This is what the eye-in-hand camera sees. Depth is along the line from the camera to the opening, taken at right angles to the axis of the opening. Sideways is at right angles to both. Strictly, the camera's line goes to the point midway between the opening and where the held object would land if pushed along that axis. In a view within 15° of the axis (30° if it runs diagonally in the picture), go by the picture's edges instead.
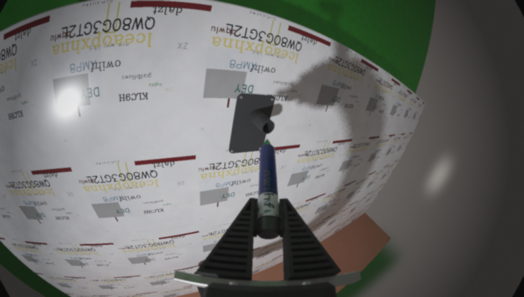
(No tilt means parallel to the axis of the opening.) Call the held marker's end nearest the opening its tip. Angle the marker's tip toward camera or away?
toward
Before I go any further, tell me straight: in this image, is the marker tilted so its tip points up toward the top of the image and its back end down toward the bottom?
Yes
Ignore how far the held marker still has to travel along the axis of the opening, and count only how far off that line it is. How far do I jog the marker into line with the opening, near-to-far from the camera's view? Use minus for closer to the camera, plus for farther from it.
+28.6 mm
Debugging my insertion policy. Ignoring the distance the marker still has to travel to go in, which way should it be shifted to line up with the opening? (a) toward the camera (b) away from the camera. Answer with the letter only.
b
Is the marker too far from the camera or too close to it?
Too close to the camera, by 28.6 mm.
